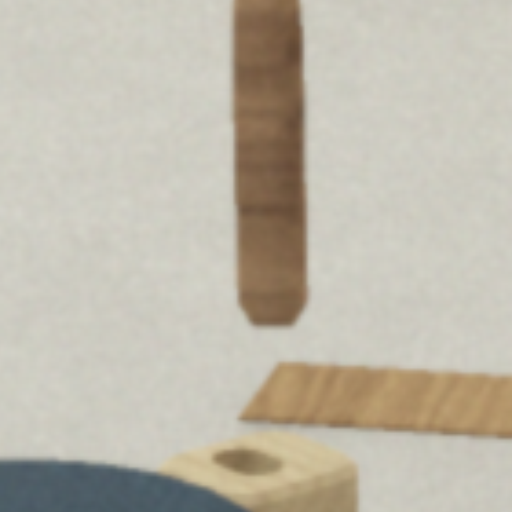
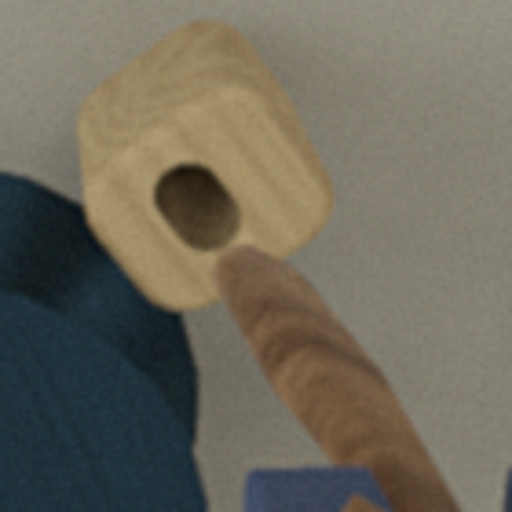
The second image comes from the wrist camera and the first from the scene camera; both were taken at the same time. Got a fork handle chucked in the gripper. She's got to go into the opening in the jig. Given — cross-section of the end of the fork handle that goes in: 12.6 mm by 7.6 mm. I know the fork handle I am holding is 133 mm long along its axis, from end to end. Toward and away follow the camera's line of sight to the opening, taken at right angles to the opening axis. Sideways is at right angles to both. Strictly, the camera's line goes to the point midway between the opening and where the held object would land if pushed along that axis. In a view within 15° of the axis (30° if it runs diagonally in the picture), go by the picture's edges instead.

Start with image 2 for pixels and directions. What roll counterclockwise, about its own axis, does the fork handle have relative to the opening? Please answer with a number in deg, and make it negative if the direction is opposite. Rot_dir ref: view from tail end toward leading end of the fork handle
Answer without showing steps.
+21
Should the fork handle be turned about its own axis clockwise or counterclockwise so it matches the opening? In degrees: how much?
21° clockwise
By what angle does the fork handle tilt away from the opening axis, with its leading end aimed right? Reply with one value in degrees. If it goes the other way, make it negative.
-4
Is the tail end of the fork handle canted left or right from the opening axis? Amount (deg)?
4° right
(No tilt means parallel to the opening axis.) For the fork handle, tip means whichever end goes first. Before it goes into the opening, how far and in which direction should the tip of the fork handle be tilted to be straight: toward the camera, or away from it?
11° toward the camera
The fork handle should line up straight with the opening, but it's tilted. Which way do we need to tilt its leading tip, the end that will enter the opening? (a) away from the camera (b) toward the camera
b
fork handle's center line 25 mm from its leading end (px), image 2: x=289, y=326
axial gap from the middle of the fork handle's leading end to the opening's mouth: 24.3 mm
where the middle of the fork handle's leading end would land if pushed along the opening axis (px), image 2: x=232, y=207
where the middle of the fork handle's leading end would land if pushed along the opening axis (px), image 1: x=275, y=461
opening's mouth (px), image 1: x=247, y=461
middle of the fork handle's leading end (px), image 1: x=273, y=325
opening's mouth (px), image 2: x=197, y=207
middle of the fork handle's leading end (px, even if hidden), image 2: x=256, y=278
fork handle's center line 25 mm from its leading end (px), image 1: x=270, y=176
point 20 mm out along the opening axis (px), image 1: x=245, y=350
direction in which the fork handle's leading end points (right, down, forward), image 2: [0.07, -0.22, 0.97]
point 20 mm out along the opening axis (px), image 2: x=214, y=264
